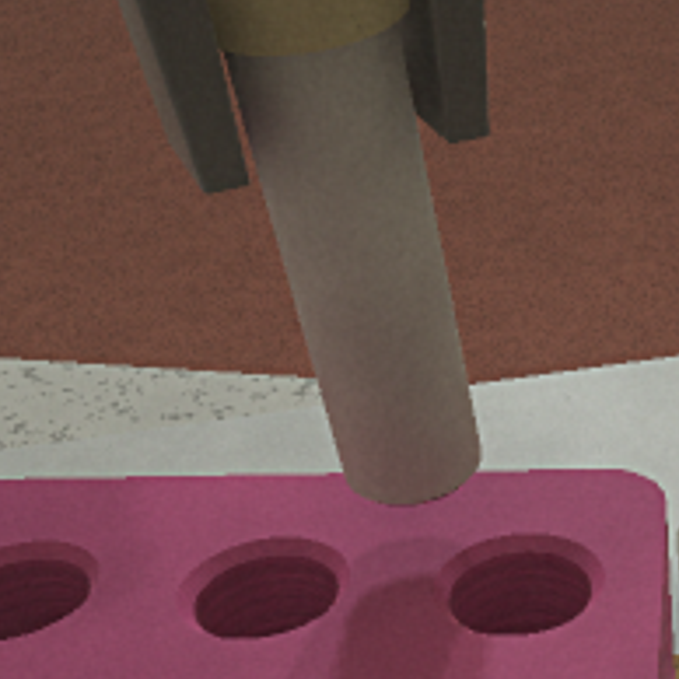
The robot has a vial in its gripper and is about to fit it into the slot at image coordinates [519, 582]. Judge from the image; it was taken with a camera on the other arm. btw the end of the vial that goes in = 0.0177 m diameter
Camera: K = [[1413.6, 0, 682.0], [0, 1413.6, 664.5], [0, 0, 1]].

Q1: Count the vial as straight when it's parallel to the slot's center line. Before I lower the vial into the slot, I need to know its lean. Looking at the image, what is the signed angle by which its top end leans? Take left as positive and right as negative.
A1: 2.6°
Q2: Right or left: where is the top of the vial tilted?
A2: left
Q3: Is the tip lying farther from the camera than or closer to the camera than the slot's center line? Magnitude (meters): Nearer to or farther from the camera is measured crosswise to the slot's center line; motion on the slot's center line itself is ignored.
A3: Farther, 0.0126 m
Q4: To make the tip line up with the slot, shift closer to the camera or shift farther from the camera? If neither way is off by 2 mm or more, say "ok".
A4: Closer
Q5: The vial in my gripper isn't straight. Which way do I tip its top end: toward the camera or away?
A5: Away from the camera.
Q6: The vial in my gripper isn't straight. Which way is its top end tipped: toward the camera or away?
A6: Toward the camera.
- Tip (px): (414, 467)
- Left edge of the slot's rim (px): (447, 592)
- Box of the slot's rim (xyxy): [446, 541, 590, 626]
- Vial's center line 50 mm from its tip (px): (321, 79)
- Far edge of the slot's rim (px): (511, 542)
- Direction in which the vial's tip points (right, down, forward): [0.06, 0.71, 0.71]
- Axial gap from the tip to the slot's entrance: 0.0113 m
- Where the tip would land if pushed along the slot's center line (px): (427, 539)
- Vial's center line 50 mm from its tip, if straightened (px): (341, 63)
